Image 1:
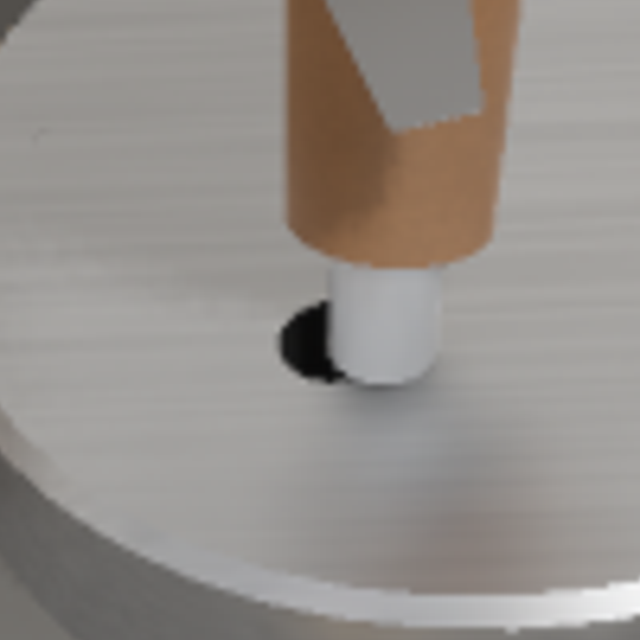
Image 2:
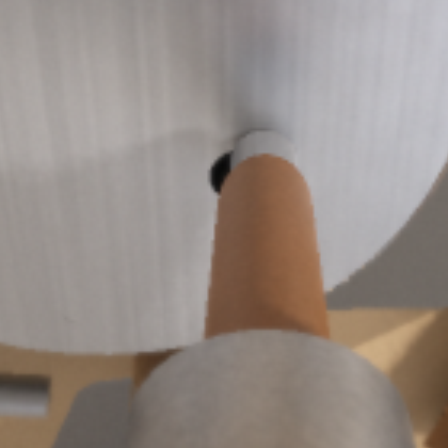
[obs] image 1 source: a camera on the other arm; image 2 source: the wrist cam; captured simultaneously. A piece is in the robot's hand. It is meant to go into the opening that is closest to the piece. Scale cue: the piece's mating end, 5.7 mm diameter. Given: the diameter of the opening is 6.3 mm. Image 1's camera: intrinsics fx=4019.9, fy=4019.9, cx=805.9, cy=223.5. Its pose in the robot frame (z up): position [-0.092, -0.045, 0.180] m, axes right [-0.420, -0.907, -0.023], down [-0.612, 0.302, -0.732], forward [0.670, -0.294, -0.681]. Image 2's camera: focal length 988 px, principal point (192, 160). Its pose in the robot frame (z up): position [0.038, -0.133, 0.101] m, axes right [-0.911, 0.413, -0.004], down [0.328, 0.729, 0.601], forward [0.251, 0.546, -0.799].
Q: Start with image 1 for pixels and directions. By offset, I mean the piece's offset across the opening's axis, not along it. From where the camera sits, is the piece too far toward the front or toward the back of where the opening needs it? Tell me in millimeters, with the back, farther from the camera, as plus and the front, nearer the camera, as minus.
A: -1.9 mm
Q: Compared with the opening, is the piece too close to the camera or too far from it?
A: Too close
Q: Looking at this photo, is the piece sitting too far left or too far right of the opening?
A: It's sitting too far right.
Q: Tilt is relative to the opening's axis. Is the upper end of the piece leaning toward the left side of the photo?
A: No
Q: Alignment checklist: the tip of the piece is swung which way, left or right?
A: left
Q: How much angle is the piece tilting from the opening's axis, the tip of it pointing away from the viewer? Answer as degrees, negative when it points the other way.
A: -2
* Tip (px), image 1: (382, 350)
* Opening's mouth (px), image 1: (337, 340)
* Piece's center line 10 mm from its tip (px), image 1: (391, 203)
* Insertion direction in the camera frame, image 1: [0.02, 0.73, 0.68]
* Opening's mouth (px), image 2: (244, 176)
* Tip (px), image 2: (264, 158)
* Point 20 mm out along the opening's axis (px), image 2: (255, 348)
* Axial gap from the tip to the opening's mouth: 0.7 mm
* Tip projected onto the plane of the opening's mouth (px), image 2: (263, 153)
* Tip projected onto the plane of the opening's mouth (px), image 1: (383, 359)
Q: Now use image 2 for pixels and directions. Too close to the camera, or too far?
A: Too close.
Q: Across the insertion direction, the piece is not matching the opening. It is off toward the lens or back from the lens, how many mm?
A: Toward the lens, 2.4 mm.
